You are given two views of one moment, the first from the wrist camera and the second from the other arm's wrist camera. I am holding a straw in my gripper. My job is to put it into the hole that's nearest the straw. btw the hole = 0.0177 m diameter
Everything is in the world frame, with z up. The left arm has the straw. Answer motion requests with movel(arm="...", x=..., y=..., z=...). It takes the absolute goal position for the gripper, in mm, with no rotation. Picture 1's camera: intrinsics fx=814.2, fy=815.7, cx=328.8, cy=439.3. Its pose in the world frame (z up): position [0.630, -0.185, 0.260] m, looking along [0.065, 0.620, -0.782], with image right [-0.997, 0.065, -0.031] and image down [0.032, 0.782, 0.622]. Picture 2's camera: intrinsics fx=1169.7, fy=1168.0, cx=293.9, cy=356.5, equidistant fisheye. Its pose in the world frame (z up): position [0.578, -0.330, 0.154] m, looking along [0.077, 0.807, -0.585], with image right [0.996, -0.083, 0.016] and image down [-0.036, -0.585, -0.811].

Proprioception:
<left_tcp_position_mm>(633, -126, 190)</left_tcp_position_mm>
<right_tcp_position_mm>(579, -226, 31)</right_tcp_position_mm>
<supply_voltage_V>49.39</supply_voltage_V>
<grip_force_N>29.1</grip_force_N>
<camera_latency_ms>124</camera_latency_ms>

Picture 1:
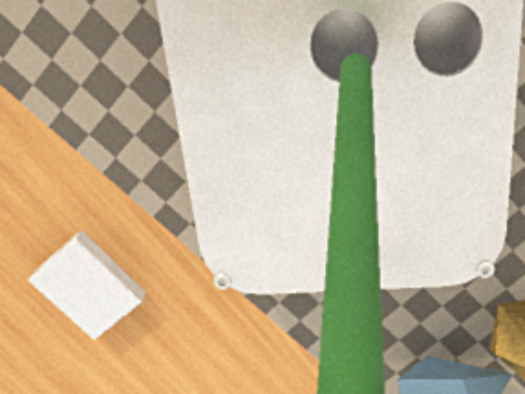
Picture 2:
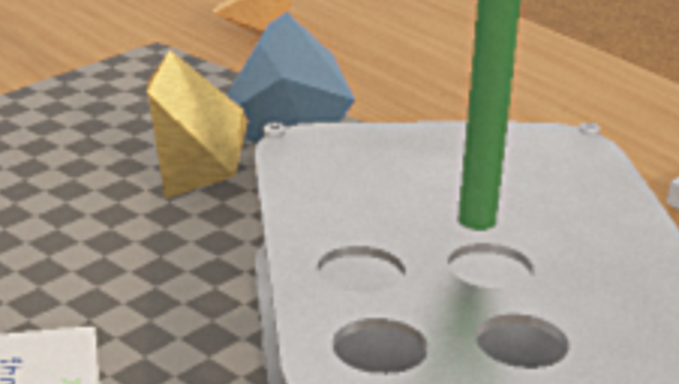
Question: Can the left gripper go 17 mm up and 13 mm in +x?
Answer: movel(arm="left", x=646, y=-126, z=207)
